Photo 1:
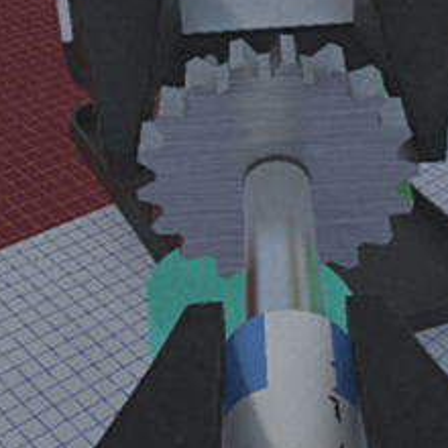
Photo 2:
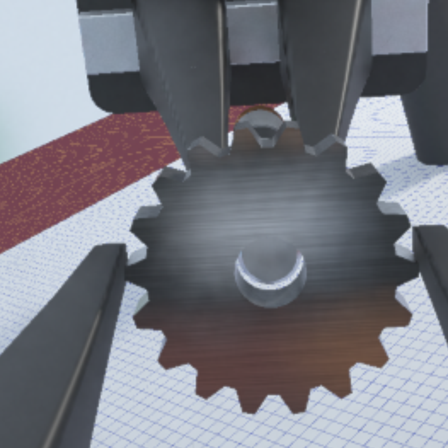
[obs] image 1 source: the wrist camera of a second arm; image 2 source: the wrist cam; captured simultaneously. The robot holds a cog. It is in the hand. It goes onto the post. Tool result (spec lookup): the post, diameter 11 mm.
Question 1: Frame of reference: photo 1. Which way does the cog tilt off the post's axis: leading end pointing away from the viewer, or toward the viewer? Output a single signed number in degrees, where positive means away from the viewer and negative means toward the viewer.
0
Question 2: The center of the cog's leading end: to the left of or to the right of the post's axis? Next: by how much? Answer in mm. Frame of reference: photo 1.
right, 0.1 mm
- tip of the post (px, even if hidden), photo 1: (276, 185)
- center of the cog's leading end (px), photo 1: (276, 182)
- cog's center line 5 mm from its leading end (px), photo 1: (275, 163)
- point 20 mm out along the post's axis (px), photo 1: (272, 116)
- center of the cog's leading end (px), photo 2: (269, 256)
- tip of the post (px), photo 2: (269, 254)
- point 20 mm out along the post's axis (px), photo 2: (272, 296)
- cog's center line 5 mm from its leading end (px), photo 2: (270, 266)
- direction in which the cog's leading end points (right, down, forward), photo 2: [0.04, -0.06, 1.00]
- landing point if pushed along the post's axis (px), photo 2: (269, 255)
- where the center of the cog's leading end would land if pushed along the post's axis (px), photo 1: (277, 185)
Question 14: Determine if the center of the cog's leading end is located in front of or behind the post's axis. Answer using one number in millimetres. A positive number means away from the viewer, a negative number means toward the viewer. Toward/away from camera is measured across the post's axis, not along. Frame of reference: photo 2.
0.1
